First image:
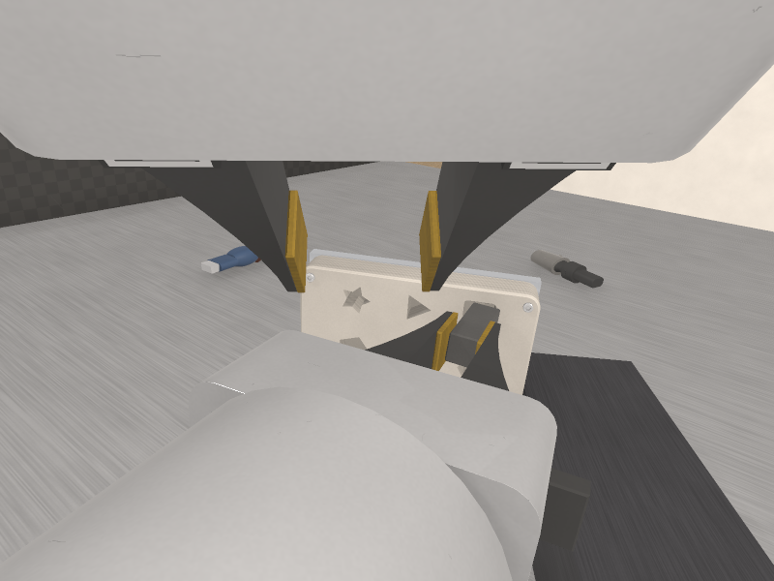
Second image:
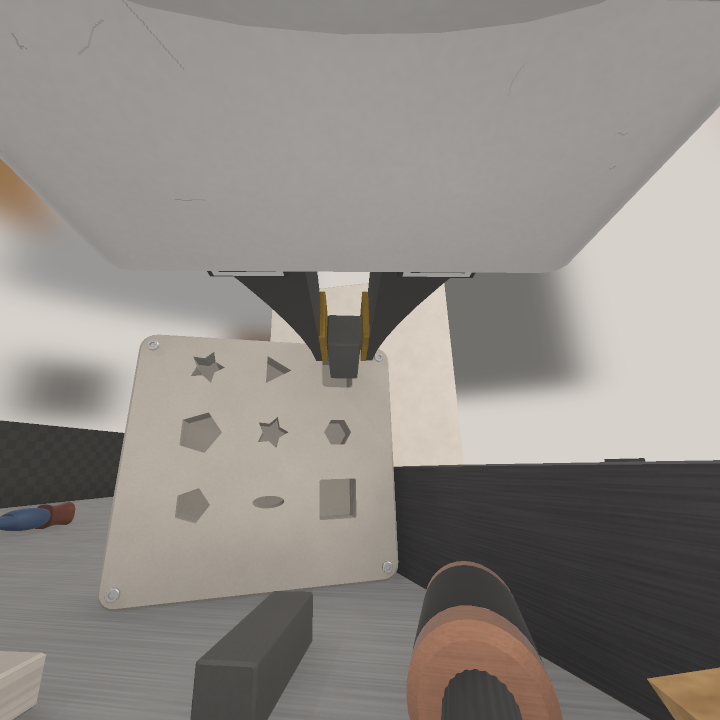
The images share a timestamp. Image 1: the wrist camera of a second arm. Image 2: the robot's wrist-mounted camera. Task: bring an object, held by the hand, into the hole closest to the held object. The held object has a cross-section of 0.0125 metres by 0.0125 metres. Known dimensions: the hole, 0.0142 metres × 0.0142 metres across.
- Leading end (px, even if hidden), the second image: [344, 366]
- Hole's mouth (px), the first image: [478, 317]
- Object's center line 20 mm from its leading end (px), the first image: [473, 334]
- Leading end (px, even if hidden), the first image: [484, 318]
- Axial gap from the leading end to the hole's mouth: 4.0 mm
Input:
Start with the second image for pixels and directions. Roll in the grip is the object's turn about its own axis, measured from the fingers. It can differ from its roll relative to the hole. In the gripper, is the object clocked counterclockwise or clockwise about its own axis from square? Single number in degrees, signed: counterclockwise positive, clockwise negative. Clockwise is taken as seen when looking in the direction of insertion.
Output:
-2
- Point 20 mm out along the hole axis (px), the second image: [346, 360]
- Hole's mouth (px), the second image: [337, 372]
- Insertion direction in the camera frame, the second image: [-0.25, 0.29, 0.92]
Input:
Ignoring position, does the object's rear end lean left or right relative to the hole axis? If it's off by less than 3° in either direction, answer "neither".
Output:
Left
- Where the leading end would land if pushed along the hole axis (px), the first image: [484, 314]
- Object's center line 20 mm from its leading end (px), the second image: [344, 349]
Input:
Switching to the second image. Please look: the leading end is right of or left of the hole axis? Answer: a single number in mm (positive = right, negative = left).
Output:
2.5
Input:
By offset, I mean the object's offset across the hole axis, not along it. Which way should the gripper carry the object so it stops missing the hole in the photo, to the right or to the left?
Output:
It should carry it to the left.
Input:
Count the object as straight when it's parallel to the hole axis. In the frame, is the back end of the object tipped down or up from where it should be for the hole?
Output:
up
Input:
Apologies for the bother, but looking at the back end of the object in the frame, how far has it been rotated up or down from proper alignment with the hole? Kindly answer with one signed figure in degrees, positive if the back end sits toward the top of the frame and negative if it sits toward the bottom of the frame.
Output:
+4°
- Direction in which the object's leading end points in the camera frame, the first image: [0.39, -0.28, 0.88]
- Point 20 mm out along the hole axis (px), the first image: [476, 338]
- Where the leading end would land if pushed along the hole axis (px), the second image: [342, 368]
